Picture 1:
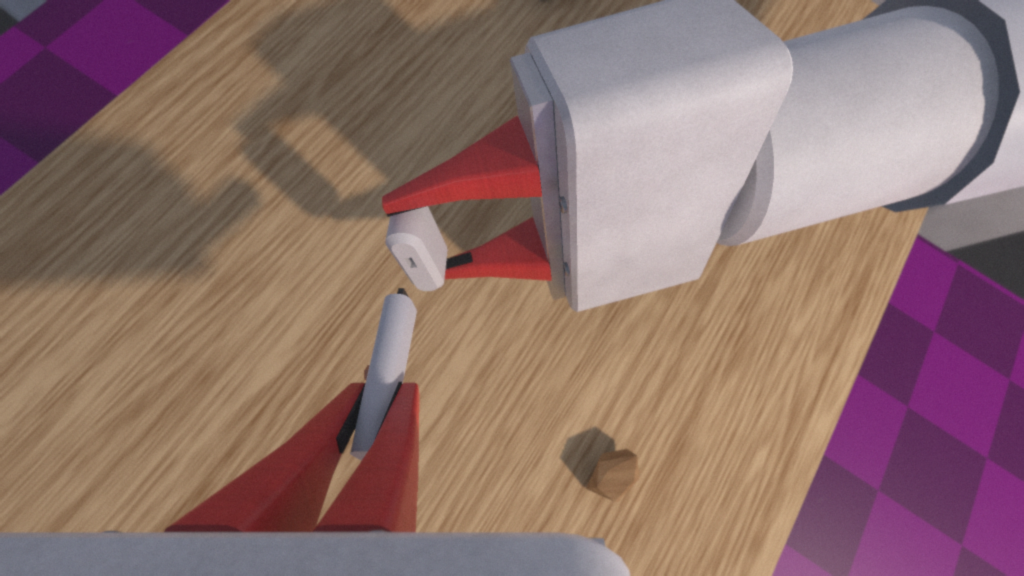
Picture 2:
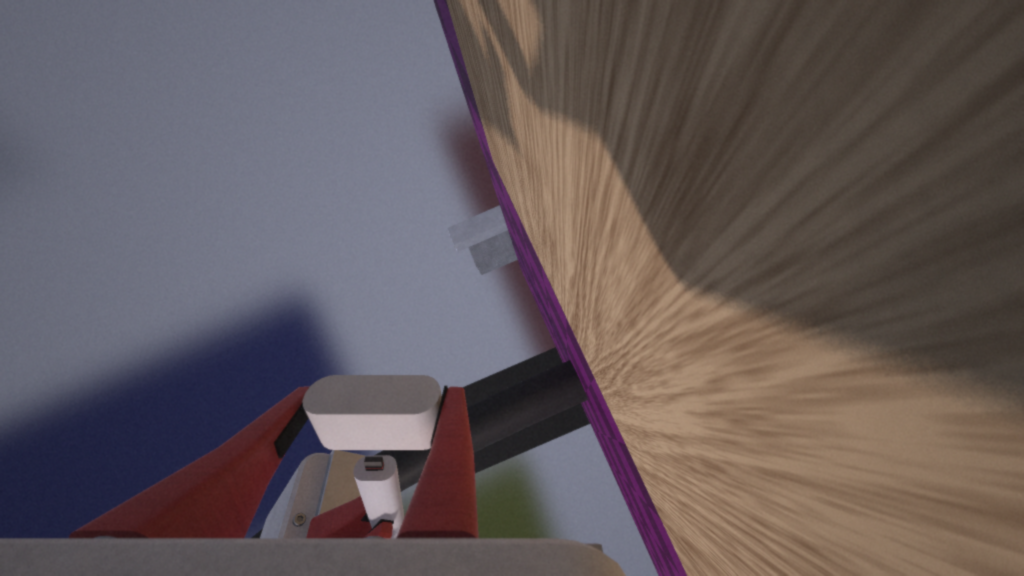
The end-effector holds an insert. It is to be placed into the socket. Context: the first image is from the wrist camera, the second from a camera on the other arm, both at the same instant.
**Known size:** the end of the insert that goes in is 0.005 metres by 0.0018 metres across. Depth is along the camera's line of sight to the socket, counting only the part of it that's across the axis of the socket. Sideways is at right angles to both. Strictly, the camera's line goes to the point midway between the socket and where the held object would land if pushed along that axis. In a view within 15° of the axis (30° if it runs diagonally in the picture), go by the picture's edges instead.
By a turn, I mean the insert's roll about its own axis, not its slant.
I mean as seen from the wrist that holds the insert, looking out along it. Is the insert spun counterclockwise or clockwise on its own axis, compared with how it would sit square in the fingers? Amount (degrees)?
5 deg counterclockwise
